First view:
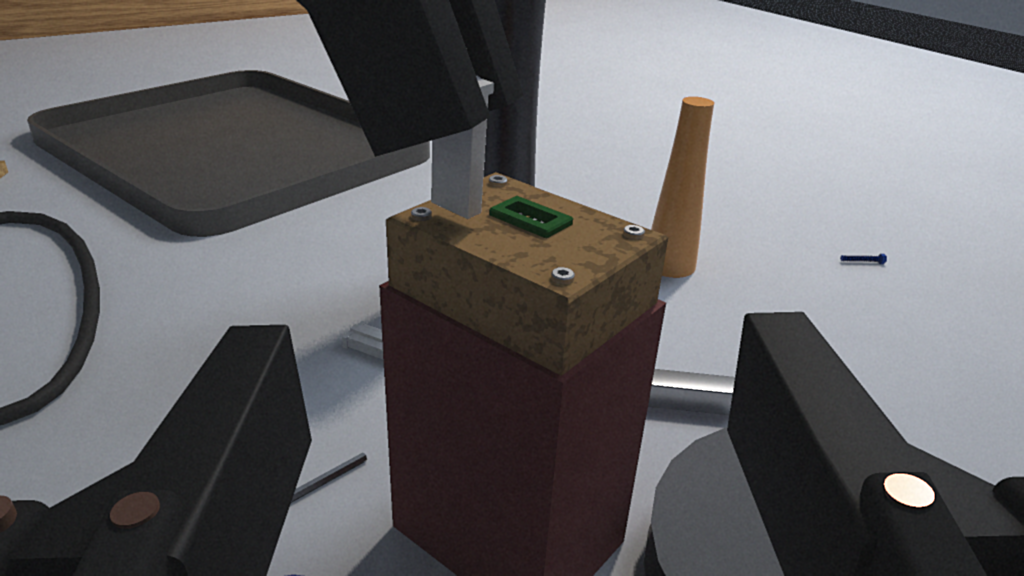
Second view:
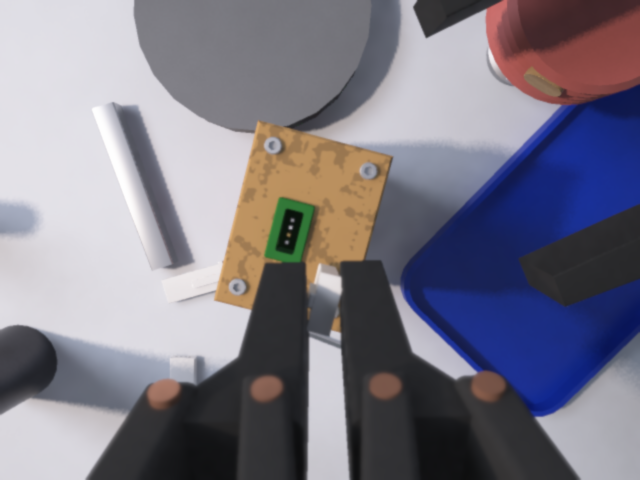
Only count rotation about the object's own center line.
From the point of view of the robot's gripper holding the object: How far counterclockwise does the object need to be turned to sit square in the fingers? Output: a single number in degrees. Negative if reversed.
16
